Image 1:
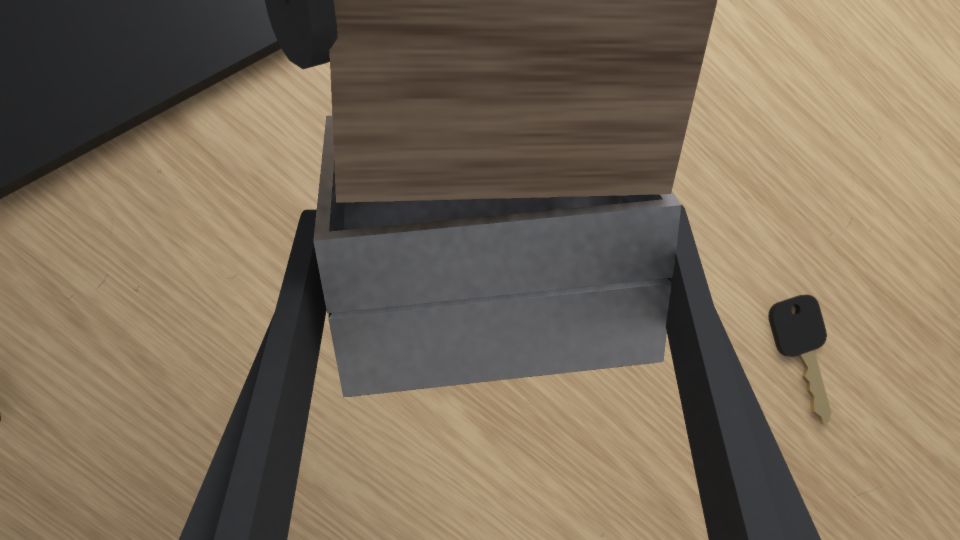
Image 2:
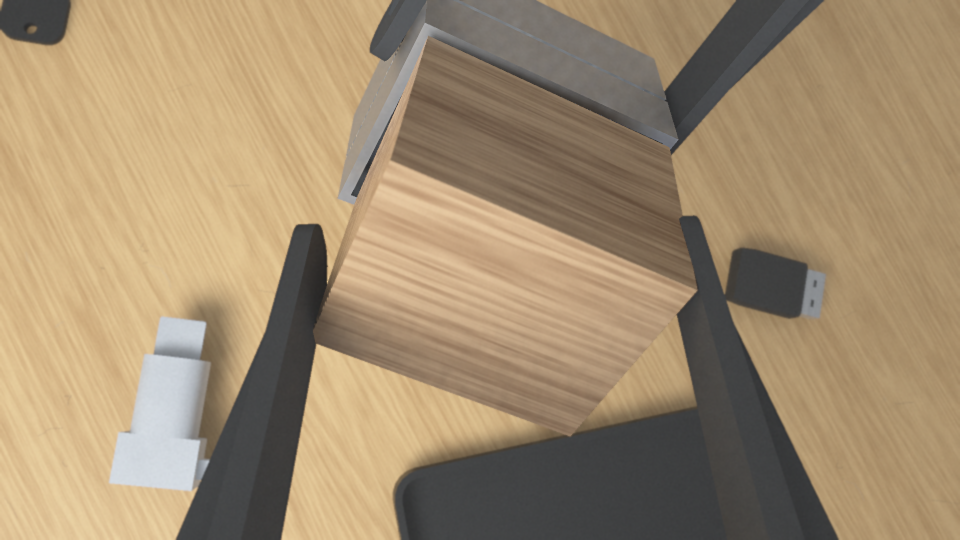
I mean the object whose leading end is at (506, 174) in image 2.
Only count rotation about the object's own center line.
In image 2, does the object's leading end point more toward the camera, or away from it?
away

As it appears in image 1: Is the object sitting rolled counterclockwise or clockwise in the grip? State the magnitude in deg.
clockwise, 26 degrees

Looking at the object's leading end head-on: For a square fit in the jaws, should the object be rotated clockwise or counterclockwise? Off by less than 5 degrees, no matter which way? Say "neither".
clockwise
